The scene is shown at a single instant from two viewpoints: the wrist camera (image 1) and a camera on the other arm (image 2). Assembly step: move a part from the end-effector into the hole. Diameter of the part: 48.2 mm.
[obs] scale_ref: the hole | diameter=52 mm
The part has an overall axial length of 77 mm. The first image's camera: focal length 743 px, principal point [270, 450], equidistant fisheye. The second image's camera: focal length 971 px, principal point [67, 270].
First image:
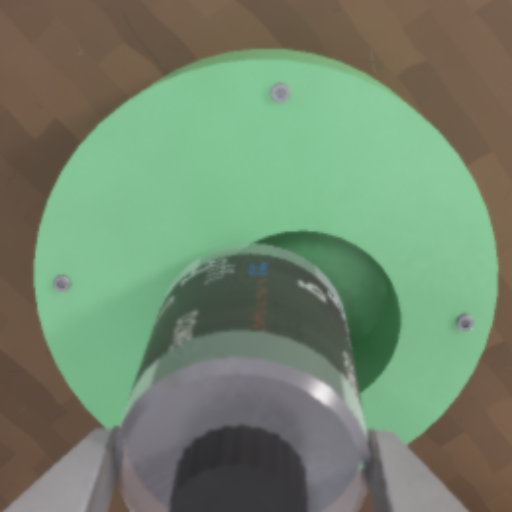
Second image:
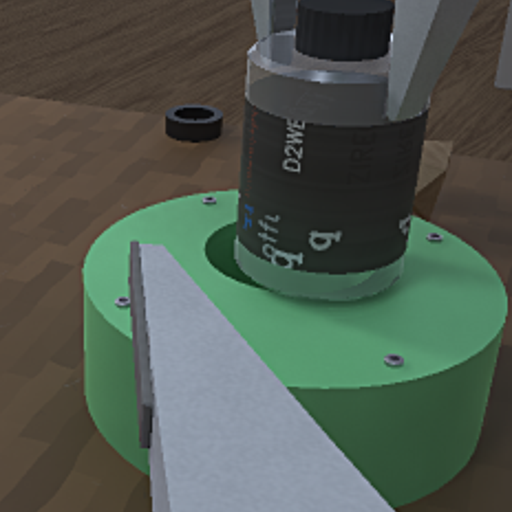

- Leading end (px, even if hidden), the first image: [252, 329]
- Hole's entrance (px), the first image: [301, 326]
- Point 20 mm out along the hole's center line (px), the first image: [303, 361]
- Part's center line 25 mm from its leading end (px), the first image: [248, 376]
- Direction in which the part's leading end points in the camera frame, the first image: [0.01, -0.57, 0.82]
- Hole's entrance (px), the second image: [289, 252]
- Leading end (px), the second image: [316, 264]
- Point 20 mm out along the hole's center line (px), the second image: [295, 192]
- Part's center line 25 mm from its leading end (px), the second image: [325, 186]
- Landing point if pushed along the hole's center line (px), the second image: [316, 269]
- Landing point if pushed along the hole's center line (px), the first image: [252, 326]
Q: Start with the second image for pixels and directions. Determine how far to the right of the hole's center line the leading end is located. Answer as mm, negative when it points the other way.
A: 8
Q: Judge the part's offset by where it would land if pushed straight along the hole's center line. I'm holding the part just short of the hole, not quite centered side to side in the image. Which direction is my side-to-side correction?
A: Leftward.
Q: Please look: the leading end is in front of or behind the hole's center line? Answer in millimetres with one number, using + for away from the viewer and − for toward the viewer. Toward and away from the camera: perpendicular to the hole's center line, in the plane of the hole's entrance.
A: -10
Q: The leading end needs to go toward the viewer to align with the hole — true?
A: No
